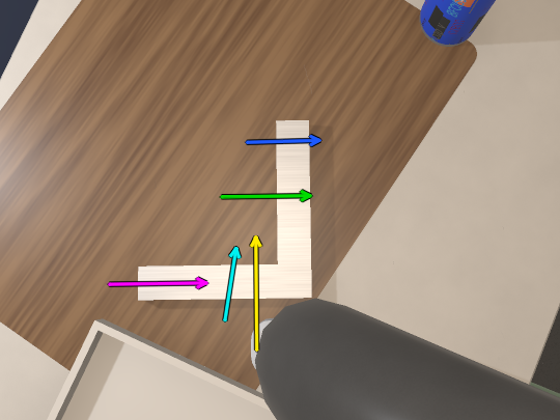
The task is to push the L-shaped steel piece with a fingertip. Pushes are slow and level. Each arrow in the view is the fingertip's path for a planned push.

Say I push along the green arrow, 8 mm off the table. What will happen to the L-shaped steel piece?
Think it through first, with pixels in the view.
The push goes from (221, 196) to (310, 195).
In the view, it goes mostly right.
The center of mass is at (257, 240).
The push's line passes above the center of mass.
Pushing right, above the center of mass, turns it clockwise.
Answer: It slides, and turns clockwise by about 20° (seen from above).
